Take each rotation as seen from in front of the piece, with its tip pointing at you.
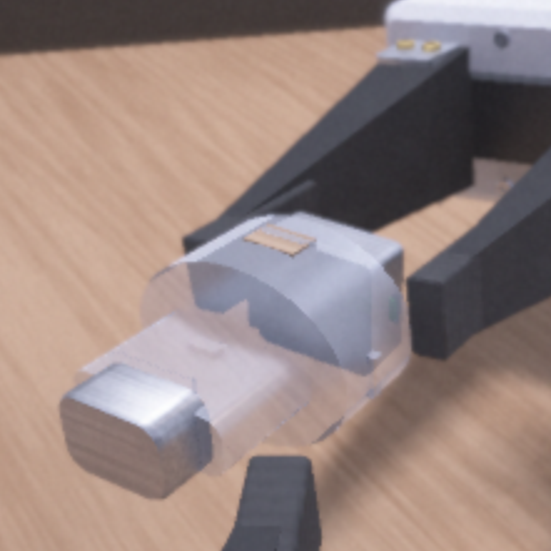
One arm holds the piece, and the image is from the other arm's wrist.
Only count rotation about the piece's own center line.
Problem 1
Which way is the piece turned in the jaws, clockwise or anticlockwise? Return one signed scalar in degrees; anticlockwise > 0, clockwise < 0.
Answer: -8

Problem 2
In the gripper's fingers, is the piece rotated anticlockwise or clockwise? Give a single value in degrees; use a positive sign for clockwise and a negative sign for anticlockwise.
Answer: 8
